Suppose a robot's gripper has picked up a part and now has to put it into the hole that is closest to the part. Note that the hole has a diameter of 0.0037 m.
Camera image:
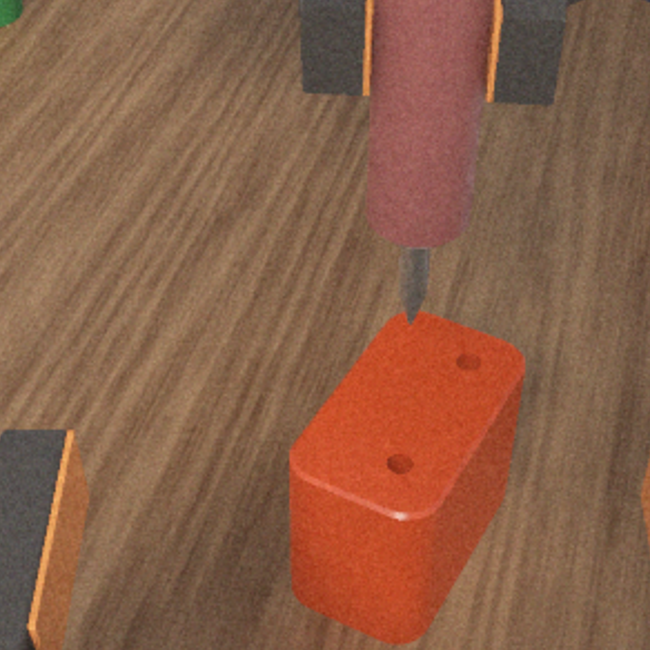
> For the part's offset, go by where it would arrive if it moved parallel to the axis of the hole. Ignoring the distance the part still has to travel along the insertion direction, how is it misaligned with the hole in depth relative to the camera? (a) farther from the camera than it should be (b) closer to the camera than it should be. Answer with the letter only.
b
